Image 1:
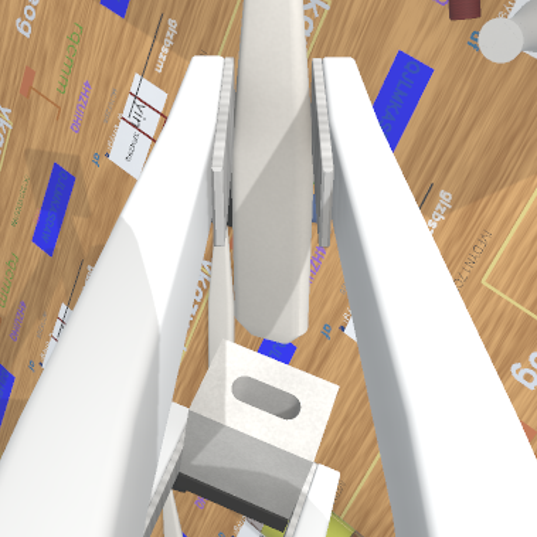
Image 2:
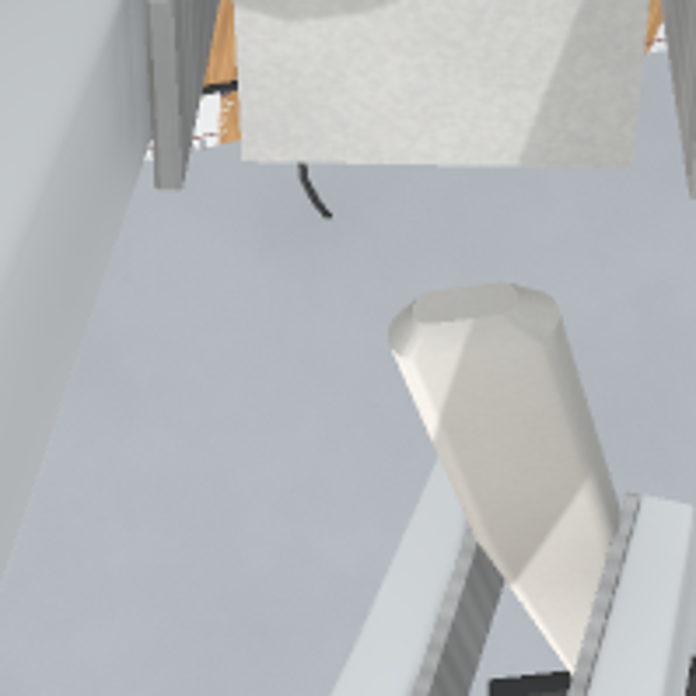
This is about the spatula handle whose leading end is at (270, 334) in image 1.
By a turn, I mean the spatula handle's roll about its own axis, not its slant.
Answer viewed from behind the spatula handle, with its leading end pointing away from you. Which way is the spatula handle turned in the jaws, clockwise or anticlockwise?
clockwise
